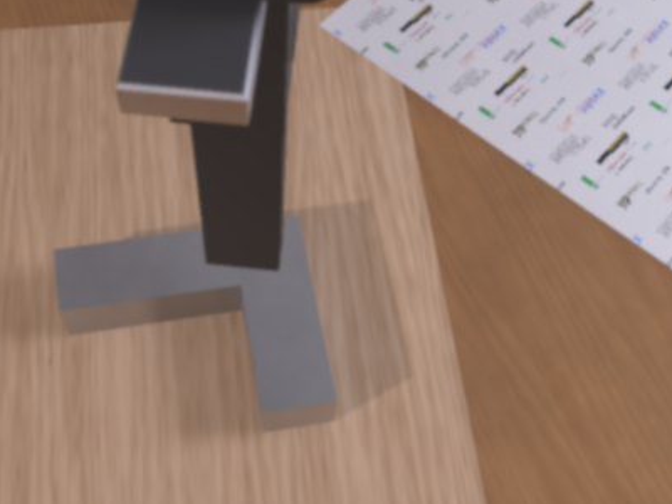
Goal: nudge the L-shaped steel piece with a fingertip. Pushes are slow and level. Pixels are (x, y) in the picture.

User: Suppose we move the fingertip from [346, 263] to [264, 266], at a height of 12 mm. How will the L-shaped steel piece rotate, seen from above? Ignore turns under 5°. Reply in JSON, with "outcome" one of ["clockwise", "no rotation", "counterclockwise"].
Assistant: {"outcome": "counterclockwise"}
